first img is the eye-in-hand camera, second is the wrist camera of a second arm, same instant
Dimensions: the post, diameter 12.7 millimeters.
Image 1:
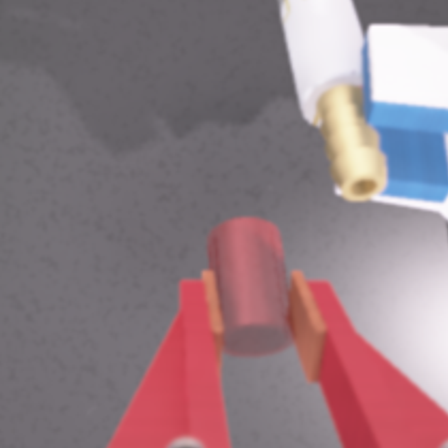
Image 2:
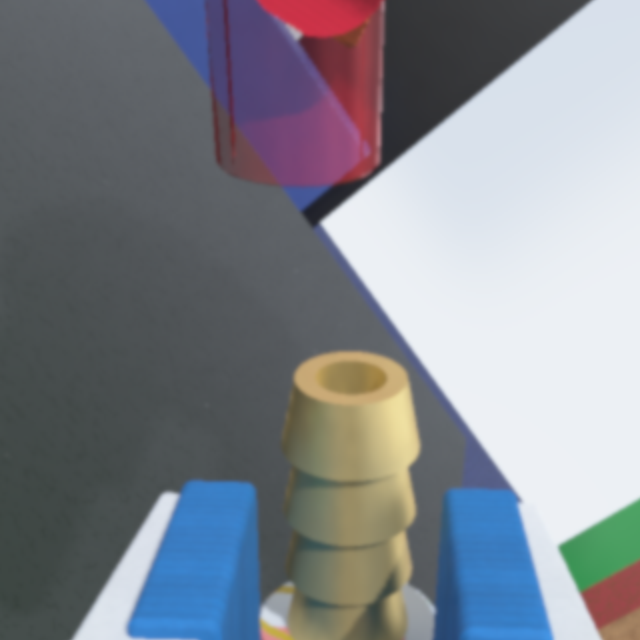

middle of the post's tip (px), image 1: x=363, y=187
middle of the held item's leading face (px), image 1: x=243, y=237
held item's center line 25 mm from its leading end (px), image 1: x=254, y=338
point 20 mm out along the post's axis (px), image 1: x=382, y=261
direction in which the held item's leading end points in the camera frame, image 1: [0.00, -0.81, 0.59]
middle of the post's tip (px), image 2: x=351, y=377
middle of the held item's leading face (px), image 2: x=297, y=161
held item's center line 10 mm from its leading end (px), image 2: x=295, y=49
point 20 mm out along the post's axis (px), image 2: x=355, y=130
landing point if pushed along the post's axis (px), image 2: x=299, y=254
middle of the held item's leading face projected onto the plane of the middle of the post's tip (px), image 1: x=239, y=204
